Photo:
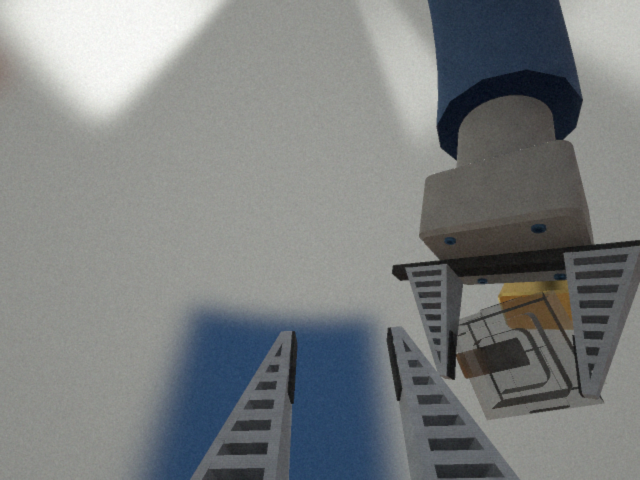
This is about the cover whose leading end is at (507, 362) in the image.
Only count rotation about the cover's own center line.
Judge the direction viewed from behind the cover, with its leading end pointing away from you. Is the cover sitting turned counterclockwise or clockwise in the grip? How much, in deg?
18.8° clockwise

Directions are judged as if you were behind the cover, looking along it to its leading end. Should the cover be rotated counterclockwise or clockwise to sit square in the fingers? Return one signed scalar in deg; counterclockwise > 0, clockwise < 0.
18.8

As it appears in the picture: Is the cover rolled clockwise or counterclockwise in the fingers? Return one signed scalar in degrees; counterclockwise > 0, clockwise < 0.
18.8
